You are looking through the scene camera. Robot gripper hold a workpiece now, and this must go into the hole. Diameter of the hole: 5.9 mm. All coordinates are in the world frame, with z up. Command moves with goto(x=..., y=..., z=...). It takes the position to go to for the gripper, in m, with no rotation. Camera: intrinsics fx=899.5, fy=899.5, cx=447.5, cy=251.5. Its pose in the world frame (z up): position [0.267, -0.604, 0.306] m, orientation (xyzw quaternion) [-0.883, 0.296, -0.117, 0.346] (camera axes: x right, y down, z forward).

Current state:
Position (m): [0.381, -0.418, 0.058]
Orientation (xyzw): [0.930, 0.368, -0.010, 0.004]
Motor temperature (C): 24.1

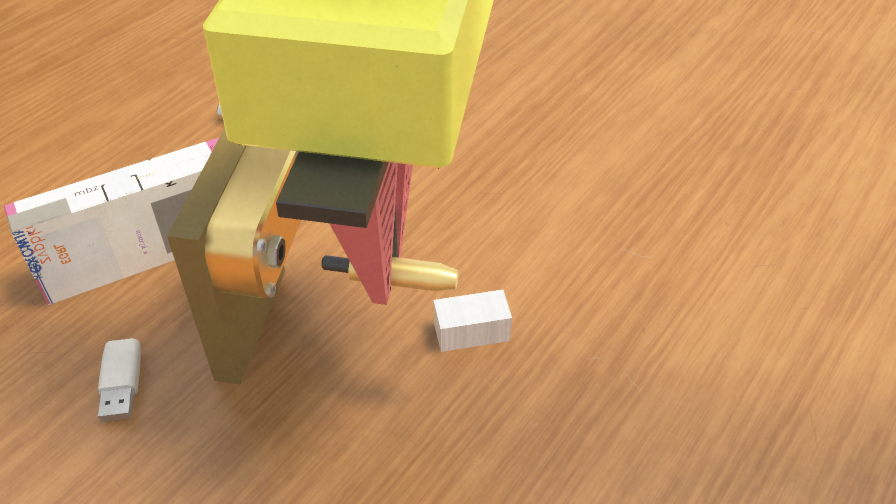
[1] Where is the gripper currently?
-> [0.381, -0.418, 0.058]
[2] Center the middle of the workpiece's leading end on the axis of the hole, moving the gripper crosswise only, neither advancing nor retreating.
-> goto(x=0.382, y=-0.417, z=0.059)
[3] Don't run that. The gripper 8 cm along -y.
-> goto(x=0.381, y=-0.498, z=0.058)
